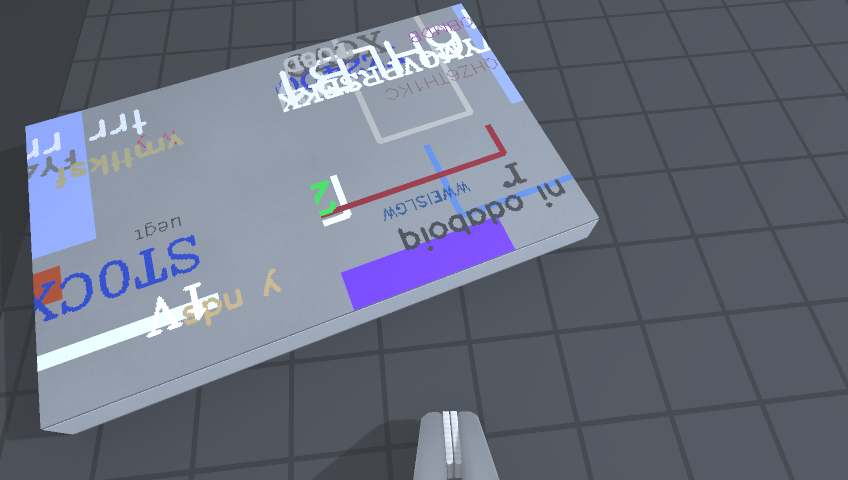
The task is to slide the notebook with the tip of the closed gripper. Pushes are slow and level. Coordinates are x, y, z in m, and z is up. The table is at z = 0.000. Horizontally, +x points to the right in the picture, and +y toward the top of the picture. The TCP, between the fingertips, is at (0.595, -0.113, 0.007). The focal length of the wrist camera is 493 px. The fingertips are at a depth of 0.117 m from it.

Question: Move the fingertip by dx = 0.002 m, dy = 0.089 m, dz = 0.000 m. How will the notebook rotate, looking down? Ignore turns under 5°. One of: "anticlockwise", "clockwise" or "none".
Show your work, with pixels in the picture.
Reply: The push goes from (449, 418) to (448, 122).
In the picture, it goes mostly up.
The center of mass is at (301, 181).
The push's line passes right of the center of mass.
Pushing up, right of the center of mass, turns it counterclockwise.
Answer: anticlockwise

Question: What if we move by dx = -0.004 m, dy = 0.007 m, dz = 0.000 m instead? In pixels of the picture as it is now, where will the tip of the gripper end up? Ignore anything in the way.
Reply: (432, 386)
